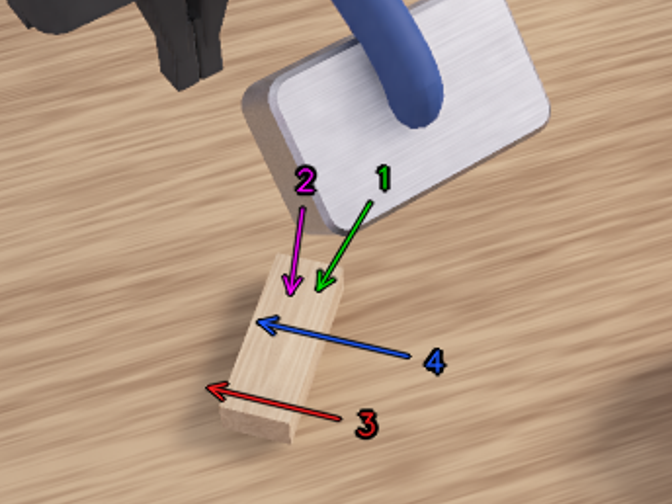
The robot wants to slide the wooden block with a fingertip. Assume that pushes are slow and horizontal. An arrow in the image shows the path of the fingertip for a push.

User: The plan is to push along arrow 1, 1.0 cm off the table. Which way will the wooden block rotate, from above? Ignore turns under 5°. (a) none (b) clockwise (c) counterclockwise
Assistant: a
